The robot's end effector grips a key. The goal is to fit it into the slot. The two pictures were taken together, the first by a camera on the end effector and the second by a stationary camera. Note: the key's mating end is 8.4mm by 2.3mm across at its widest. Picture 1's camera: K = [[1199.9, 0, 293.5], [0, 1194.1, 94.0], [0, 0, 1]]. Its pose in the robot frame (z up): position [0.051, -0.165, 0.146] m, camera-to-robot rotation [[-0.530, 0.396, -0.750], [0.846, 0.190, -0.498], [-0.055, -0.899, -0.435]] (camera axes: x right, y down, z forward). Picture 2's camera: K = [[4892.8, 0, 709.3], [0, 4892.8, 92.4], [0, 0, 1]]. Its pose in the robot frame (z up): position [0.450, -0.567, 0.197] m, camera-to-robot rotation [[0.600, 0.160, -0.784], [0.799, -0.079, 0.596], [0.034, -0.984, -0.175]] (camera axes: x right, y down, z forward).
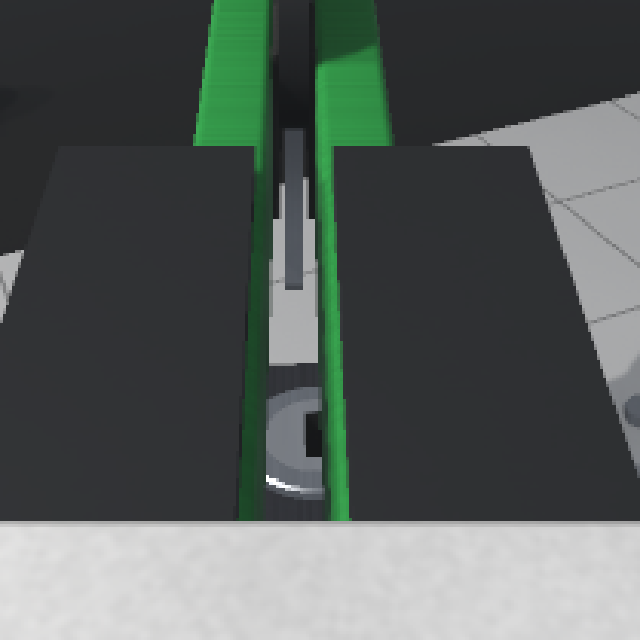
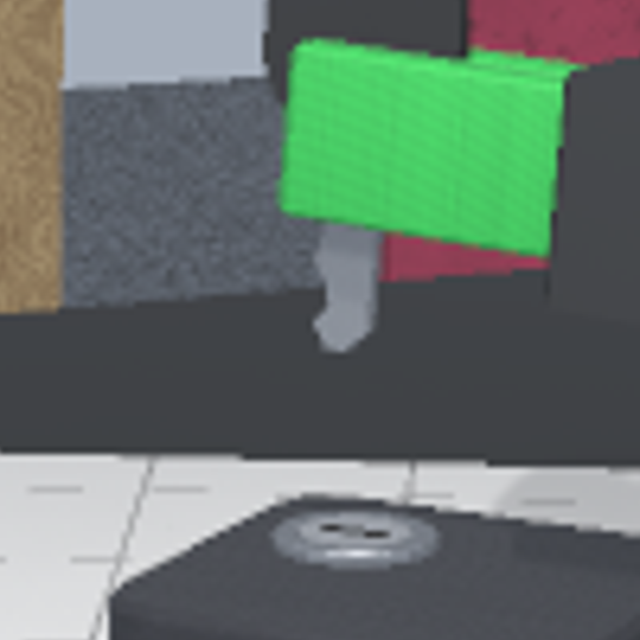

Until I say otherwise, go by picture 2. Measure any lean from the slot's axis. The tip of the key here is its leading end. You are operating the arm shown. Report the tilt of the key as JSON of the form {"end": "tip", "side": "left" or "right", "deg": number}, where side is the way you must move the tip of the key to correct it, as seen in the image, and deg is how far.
{"end": "tip", "side": "right", "deg": 3.9}
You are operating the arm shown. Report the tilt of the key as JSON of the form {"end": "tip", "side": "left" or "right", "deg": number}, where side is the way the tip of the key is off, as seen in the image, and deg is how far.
{"end": "tip", "side": "left", "deg": 3.9}
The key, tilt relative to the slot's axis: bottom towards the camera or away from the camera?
Towards
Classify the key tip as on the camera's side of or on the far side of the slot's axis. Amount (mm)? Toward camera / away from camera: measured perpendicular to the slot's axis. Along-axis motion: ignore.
0.7 mm to the camera's side
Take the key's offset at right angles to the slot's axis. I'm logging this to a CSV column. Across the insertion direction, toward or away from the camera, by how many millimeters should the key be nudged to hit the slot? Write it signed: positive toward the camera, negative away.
-0.7
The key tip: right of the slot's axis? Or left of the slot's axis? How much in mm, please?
2.6 mm left
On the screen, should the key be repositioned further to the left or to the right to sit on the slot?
It should be repositioned further to the right.
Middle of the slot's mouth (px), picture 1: (316, 434)
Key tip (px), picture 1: (293, 283)
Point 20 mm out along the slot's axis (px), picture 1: (308, 316)
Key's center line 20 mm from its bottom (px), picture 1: (293, 153)
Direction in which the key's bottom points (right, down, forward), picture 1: [0.00, 0.88, 0.48]
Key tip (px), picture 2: (338, 348)
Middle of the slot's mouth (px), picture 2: (355, 531)
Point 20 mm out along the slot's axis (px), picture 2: (358, 378)
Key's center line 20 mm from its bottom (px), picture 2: (352, 193)
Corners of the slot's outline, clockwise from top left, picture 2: (317, 529), (328, 524), (392, 533), (382, 538)
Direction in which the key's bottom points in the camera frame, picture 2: [-0.10, 0.98, 0.14]
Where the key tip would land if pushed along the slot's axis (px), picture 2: (334, 532)
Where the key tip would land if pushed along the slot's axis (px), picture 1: (303, 424)
